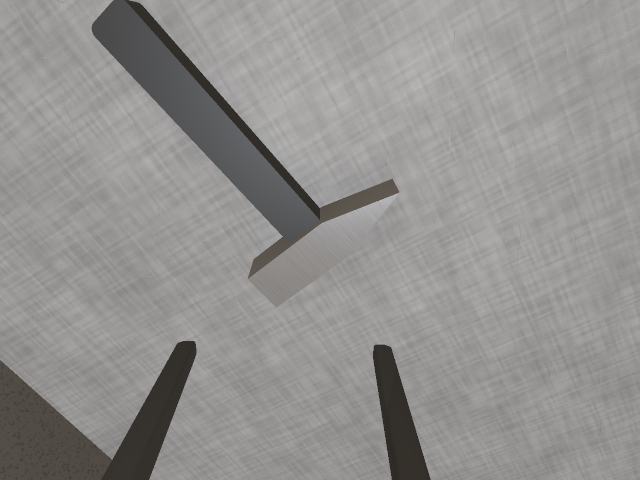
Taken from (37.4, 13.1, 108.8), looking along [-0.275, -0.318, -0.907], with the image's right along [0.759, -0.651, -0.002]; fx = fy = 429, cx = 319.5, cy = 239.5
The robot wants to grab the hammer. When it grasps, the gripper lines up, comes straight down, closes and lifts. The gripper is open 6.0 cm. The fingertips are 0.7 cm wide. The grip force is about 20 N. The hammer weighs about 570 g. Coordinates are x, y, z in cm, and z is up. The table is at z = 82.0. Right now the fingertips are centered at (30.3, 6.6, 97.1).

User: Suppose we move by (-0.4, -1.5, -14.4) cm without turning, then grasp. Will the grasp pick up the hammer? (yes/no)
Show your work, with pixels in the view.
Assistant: Open fingertips: (266, 223) and (357, 225)
Their height above the table: 0.7 cm
Way in: a finger hits the hammer at (366, 233).
Answer: no

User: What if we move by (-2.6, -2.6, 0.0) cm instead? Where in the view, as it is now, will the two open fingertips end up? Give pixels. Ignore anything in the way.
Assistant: (201, 425) and (361, 428)

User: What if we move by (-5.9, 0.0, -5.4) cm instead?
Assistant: (143, 339) and (265, 341)

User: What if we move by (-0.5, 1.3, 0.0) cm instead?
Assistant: (157, 331) and (338, 335)

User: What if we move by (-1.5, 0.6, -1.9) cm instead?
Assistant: (171, 326) and (327, 329)

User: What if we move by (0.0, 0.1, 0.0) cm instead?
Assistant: (193, 345) and (371, 348)

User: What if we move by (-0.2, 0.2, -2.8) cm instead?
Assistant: (208, 301) and (359, 304)

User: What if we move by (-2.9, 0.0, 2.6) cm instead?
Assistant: (109, 452) and (307, 456)
